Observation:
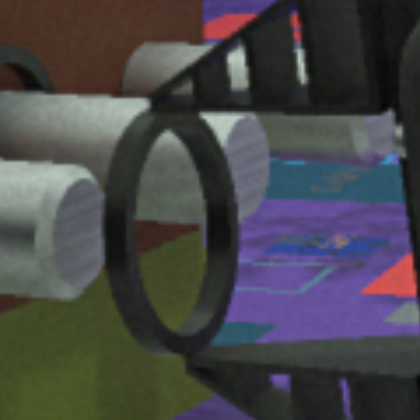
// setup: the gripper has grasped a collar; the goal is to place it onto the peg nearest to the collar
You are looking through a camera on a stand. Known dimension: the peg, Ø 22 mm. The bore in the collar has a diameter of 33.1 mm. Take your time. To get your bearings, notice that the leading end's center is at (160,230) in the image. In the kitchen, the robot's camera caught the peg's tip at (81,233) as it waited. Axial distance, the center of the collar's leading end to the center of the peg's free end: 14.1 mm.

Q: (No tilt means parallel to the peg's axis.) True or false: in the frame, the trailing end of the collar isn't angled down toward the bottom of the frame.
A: True

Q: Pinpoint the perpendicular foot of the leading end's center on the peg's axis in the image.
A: (158,240)

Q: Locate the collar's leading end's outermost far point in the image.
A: (216,235)

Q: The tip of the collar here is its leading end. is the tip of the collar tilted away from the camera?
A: no

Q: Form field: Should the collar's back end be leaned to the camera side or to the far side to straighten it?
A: The back end should be leaned 2° to the camera side.

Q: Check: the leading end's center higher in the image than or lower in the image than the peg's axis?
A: Higher

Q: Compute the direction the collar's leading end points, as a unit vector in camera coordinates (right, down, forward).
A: [-0.82, 0.07, 0.57]

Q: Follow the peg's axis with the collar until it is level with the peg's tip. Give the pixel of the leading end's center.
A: (84,224)
